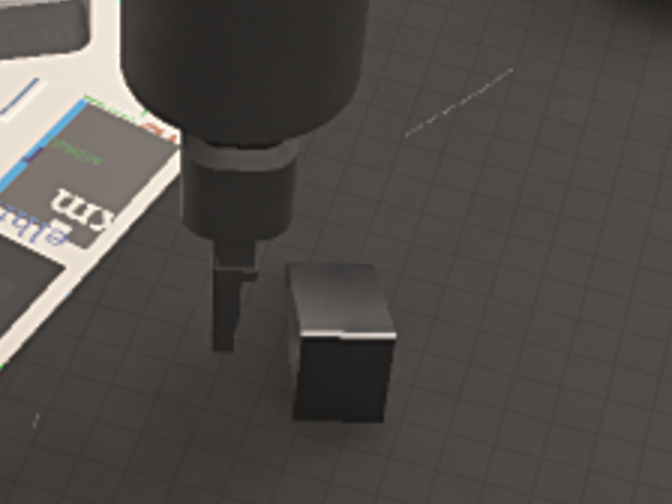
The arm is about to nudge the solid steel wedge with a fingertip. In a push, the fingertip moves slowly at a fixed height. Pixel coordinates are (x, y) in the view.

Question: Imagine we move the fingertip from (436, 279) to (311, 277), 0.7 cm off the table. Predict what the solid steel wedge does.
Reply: It slides, and turns counterclockwise by about 35° (seen from above).
